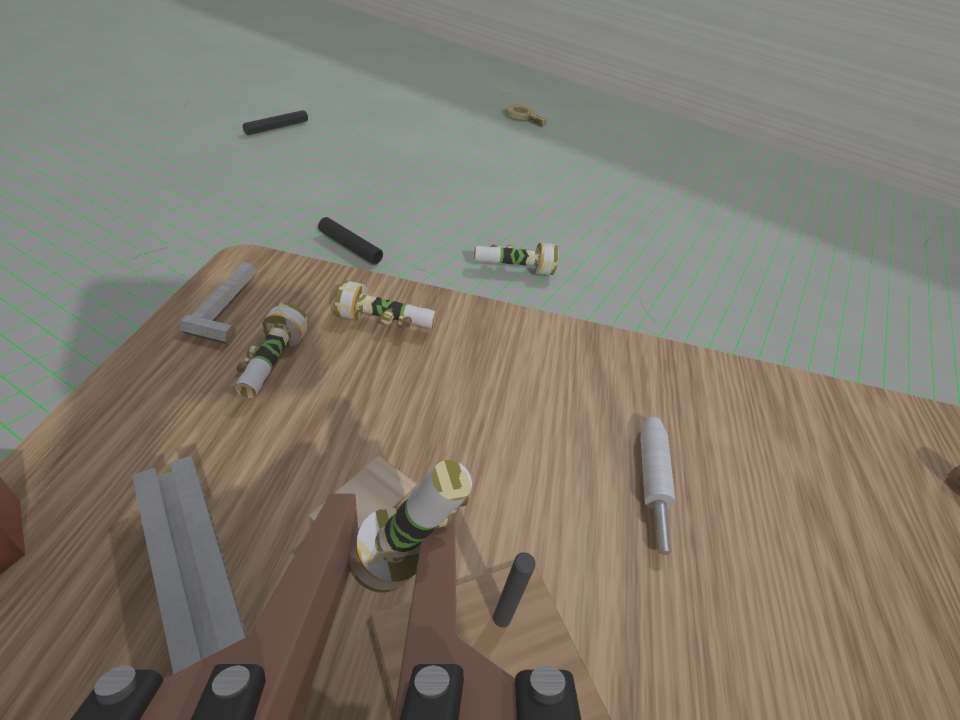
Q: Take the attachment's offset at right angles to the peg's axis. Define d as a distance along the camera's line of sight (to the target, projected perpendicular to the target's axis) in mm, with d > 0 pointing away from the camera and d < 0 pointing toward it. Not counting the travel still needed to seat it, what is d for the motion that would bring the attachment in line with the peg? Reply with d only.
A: 7.8
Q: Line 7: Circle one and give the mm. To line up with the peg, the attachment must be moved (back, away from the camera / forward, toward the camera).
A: Back, away from the camera, 7.8 mm
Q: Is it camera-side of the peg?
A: Yes.
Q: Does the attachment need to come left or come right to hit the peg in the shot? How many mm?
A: Right, 31.7 mm
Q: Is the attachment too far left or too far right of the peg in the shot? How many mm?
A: Left, 31.7 mm
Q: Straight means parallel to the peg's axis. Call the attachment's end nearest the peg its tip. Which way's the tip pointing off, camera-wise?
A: Away from the camera.
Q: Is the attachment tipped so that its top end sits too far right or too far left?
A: right
